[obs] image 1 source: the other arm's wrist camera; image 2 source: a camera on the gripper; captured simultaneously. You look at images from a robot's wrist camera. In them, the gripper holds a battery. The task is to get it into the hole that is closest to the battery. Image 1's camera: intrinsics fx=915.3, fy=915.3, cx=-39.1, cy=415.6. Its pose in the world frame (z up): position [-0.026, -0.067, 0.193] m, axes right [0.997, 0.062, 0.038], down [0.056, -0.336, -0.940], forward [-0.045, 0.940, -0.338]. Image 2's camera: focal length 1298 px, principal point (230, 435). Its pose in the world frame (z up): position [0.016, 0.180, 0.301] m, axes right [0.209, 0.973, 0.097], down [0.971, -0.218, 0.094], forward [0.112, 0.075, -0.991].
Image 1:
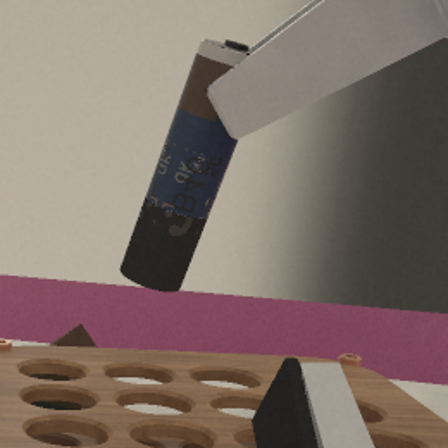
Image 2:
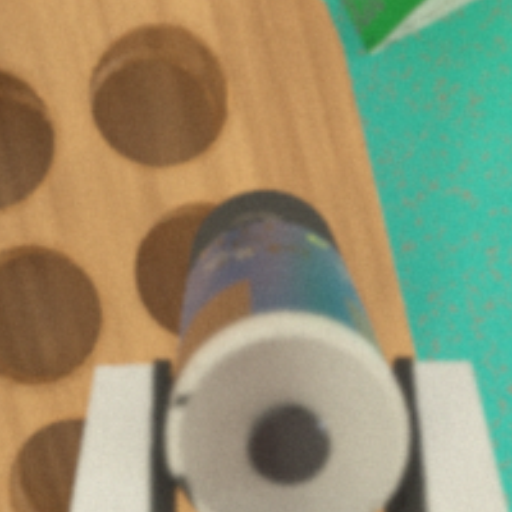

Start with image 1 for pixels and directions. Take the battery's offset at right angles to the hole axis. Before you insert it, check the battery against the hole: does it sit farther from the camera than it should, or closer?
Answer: Farther

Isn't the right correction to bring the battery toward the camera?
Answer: Yes

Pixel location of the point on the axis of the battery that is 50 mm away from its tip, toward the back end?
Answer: (214, 106)

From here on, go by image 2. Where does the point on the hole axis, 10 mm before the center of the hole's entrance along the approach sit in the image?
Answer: (210, 269)

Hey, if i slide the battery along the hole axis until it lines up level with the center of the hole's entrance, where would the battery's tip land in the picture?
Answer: (241, 270)

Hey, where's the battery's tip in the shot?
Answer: (264, 263)

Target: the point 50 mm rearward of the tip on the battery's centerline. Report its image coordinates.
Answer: (280, 383)

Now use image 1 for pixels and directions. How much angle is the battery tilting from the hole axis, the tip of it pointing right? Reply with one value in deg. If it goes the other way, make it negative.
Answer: -14

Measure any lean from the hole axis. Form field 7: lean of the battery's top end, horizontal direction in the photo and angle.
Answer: Right, 14°

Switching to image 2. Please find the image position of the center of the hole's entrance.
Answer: (204, 271)

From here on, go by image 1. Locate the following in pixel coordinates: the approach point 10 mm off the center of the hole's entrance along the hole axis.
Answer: (142, 340)

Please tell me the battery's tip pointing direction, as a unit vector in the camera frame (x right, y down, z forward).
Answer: [-0.25, 0.85, 0.47]

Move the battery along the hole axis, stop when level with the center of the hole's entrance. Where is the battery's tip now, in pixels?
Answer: (139, 368)

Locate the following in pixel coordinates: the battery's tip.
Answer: (149, 279)

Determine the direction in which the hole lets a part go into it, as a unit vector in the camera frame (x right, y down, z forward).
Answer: [-0.04, 0.94, 0.34]

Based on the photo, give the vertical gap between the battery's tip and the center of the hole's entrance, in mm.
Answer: 26.9 mm

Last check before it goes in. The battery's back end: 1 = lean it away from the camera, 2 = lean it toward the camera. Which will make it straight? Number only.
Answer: 1

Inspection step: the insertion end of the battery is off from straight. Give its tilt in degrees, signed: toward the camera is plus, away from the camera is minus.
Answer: -6°

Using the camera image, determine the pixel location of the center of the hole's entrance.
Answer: (138, 373)
